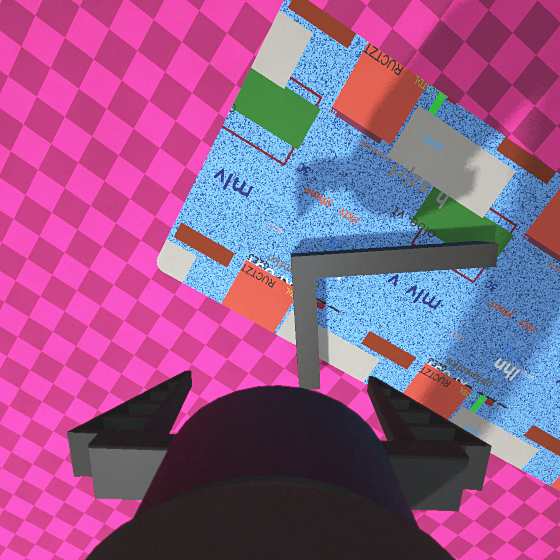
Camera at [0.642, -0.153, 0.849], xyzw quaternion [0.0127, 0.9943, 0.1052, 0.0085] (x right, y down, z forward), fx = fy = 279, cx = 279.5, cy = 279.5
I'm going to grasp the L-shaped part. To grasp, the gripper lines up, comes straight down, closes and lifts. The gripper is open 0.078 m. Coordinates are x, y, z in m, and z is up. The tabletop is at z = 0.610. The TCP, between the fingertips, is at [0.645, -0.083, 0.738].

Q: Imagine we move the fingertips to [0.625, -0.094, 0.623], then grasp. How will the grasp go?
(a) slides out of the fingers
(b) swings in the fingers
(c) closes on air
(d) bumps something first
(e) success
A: e

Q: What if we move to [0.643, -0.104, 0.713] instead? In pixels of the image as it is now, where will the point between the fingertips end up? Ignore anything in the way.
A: [283, 317]

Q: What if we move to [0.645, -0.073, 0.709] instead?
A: [280, 367]

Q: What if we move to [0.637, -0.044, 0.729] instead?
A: [297, 441]

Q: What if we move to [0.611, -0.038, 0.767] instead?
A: [374, 532]

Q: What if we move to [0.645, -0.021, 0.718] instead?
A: [283, 461]

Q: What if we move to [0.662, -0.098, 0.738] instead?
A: [239, 351]

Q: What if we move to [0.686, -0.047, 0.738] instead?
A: [195, 450]

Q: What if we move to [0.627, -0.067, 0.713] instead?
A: [315, 380]
